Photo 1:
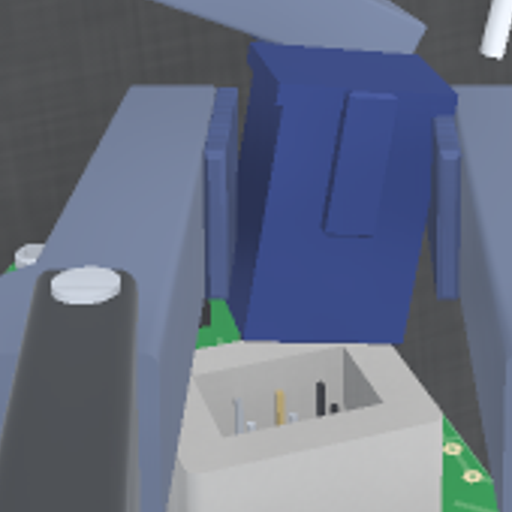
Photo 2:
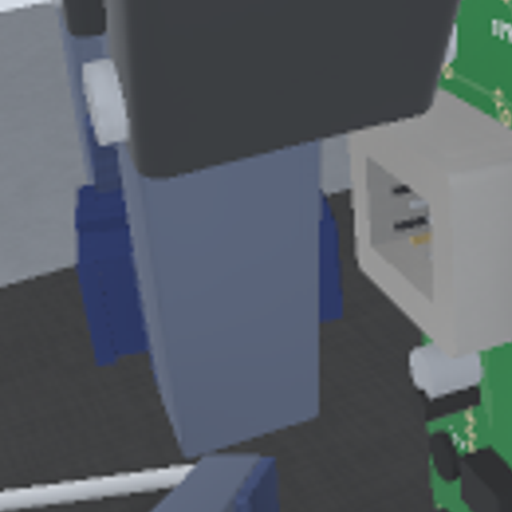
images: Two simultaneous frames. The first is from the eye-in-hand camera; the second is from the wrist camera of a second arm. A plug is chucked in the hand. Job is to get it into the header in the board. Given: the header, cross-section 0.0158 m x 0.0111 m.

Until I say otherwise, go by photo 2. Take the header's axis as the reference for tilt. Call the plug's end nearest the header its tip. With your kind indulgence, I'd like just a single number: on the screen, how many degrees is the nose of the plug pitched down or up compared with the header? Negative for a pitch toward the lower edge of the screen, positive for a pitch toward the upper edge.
-5°
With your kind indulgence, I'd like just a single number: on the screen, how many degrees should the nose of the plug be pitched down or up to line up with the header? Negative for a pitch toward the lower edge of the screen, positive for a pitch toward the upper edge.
+5°
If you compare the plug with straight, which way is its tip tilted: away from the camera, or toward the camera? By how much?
Toward the camera, 10 degrees
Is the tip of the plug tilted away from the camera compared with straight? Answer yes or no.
no
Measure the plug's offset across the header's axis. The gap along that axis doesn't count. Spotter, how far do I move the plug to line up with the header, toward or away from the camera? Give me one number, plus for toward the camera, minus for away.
+2.2 mm
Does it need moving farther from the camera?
No.
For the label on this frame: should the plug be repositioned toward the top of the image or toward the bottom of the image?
Bottom
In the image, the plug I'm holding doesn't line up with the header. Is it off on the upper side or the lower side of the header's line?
upper
